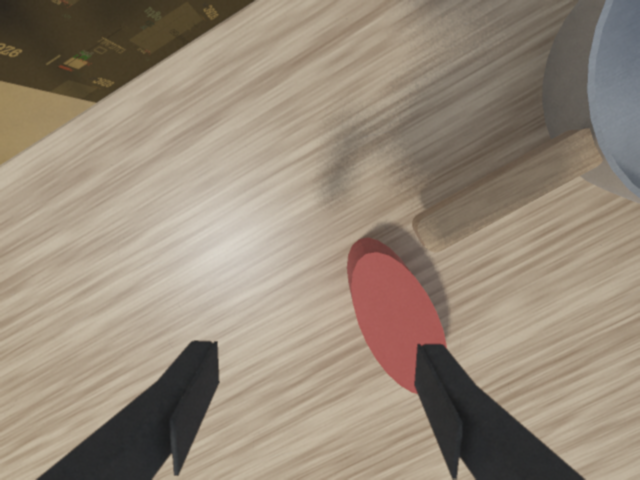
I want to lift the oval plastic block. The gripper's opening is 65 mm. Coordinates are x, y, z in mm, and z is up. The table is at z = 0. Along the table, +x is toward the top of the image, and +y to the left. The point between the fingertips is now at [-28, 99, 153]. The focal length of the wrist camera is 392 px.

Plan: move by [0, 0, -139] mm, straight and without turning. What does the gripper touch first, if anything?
The oval plastic block

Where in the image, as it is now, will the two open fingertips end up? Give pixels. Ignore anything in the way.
[270, 255] and [366, 257]

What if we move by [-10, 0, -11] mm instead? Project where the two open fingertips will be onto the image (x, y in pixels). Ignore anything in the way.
[228, 369] and [406, 372]

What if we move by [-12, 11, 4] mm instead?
[183, 402] and [381, 405]

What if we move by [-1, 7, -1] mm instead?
[199, 361] and [393, 364]

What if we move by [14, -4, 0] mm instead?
[227, 322] and [428, 325]
